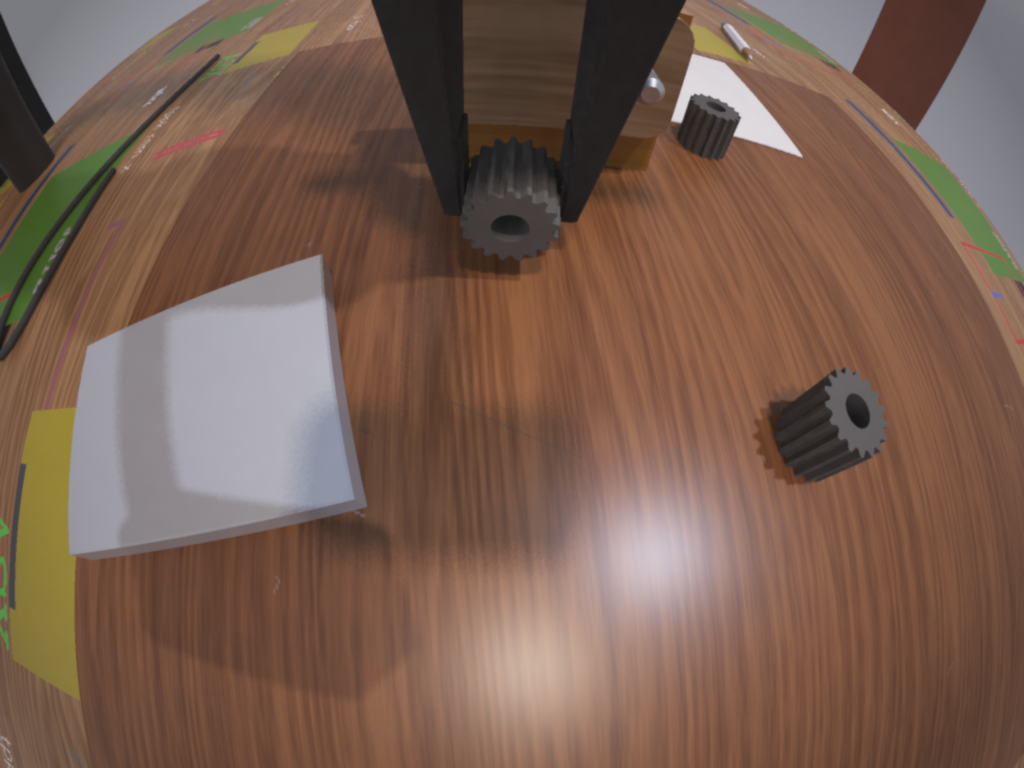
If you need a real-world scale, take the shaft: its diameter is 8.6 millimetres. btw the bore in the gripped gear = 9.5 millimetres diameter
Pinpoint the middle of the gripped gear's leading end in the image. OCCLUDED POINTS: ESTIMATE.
(513, 172)
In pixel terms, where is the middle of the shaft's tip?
(650, 94)
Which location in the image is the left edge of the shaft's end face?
(641, 95)
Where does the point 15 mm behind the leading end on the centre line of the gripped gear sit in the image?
(511, 208)
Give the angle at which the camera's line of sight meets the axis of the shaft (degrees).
28.5
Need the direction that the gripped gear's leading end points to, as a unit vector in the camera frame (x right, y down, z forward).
[0.05, -0.91, 0.40]
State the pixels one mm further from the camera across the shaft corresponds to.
3.3
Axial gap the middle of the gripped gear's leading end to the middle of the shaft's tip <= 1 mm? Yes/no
no
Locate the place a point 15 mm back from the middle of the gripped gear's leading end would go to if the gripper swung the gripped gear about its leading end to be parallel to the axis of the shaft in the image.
(512, 205)
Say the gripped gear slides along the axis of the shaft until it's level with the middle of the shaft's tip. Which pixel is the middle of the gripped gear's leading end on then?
(513, 160)
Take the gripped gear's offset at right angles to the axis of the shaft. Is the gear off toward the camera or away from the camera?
away from the camera
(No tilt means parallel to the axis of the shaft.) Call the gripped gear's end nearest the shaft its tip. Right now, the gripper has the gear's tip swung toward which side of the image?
Right
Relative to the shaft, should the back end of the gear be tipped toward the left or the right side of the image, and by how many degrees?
Toward the right side, 2.1 degrees
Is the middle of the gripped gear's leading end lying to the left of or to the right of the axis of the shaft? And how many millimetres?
40.3 mm left
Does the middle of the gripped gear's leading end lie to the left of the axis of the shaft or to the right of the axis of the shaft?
left
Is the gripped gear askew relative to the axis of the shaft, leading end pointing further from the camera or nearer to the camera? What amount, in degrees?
2.6° nearer
